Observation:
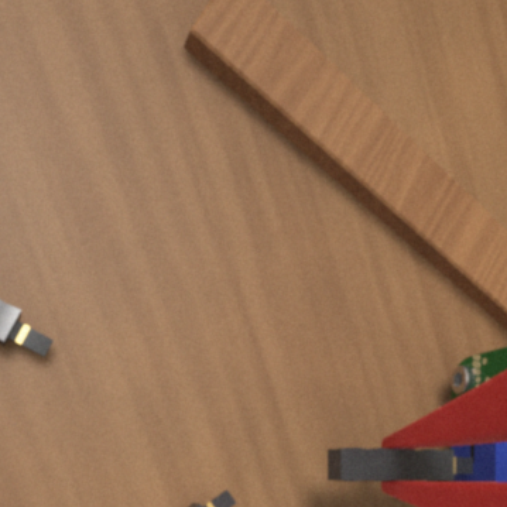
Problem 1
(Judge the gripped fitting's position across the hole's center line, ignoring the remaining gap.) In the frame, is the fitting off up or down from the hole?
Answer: down
